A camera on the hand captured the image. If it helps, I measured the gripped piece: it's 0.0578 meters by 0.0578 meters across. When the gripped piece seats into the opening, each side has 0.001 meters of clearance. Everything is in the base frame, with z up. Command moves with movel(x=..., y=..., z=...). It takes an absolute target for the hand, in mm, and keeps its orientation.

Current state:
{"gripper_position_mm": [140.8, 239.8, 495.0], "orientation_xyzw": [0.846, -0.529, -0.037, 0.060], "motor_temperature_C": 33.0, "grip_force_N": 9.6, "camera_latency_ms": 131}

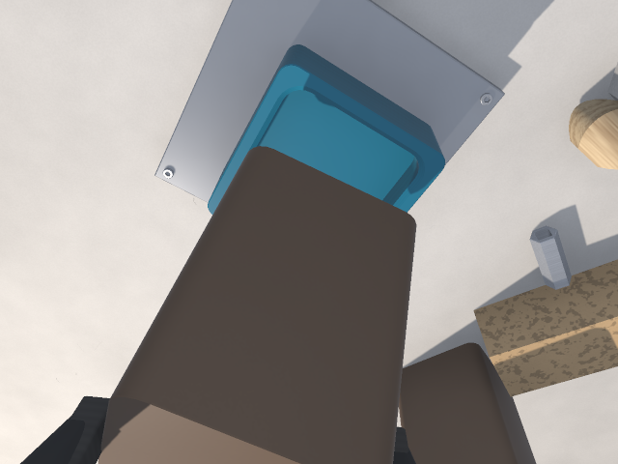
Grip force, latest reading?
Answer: 9.6 N
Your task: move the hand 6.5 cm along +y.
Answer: movel(x=140.8, y=304.8, z=495.0)
